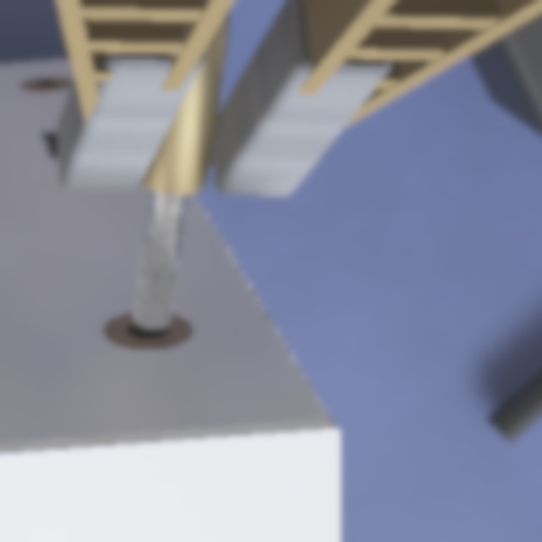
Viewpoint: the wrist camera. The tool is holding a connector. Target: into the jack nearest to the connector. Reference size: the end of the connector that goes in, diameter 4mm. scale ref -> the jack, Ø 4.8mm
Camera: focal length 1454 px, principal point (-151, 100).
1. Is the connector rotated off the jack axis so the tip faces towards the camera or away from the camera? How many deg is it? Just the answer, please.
Away, 8 deg

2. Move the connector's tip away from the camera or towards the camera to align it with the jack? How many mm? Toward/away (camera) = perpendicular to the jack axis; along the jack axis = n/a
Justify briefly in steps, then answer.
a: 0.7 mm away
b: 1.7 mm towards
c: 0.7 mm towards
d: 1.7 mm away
Tip at (151, 322), jack at (147, 330)
Gap along the axis ≈ 1.7 mm
Pushed straight in, it lands at (151, 337)
Its miss has a component of 7.1 px towards the camera
Scale that way ≈ 4.07 px/mm
Offset = 7.1 / 4.07 = 1.7 mm
Final answer: d

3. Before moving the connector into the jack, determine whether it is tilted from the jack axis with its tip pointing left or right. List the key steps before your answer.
Tip at (151, 322)
20 mm back along its center line: (173, 159)
If it were straight, that would be at (143, 148)
The difference has a component of 28.9 px right
At about 9.89 px/mm, that's 28.9 / 9.89 = 2.9 mm
Its rear end leans asin(2.9 / 20) = 8° that way, so its tip points left
Final answer: Left
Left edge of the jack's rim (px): (125, 330)
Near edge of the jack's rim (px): (148, 339)
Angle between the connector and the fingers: 40 deg
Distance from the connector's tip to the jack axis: 1.8 mm
